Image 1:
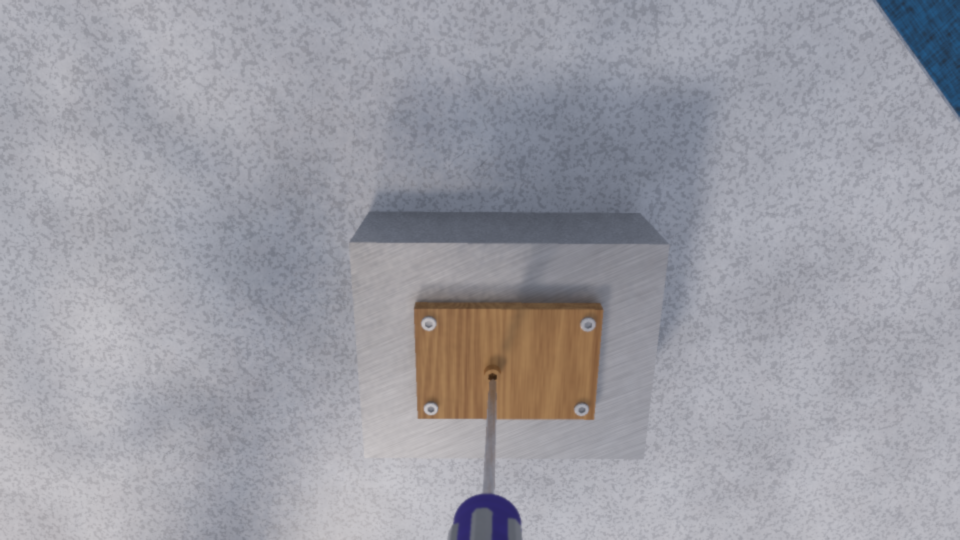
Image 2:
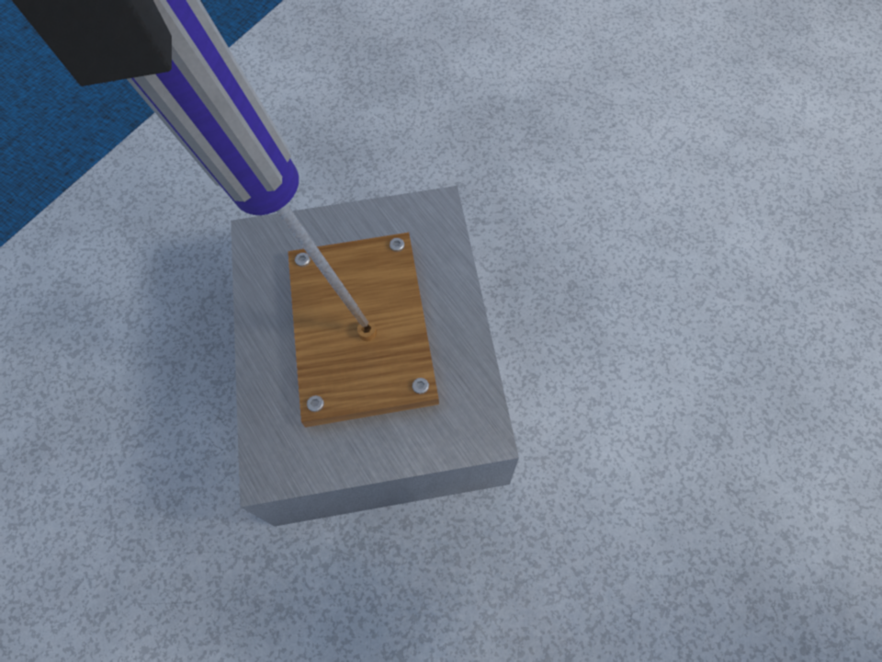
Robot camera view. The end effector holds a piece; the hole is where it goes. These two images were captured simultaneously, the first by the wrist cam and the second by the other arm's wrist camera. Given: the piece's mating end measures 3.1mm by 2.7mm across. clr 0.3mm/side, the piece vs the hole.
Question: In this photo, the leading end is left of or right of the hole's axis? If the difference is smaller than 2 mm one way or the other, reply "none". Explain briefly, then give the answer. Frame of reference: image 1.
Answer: Leading end at (492, 382), hole at (492, 377)
Gap along the axis ≈ 4.2 mm
Pushed straight in, it lands at (492, 377)
Its miss has a component of 0.1 px right
Scale that way ≈ 2.66 px/mm
Offset = 0.1 / 2.66 = 0.0 mm
Answer: none
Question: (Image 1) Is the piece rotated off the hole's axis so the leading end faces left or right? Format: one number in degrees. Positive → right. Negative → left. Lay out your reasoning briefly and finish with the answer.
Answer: Leading end at (492, 382)
50 mm back along its center line: (490, 451)
If it were straight, that would be at (496, 472)
The difference has a component of 5.4 px left
At about 3.43 px/mm, that's 5.4 / 3.43 = 1.6 mm
Its back end leans asin(1.6 / 50) = 2° that way, so its leading end points right
Answer: 2
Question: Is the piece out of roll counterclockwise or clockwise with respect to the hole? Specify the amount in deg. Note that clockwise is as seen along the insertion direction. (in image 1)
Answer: Unclear from this view: probably between 7 deg clockwise and 22 deg counterclockwise. I'd look again from closer, or from another side.
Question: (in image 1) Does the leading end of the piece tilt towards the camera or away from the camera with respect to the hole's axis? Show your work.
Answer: If it were straight, the piece would be seen about 31° from end-on
It's seen about 23° from end-on
Its back end leans 31 - 23 = 8° towards the camera, so its leading end points away from the camera
Answer: Away
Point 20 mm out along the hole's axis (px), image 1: (493, 407)
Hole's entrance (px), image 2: (366, 328)
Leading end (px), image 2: (364, 323)
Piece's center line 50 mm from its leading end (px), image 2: (316, 255)
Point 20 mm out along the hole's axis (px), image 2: (358, 302)
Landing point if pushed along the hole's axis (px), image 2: (366, 328)
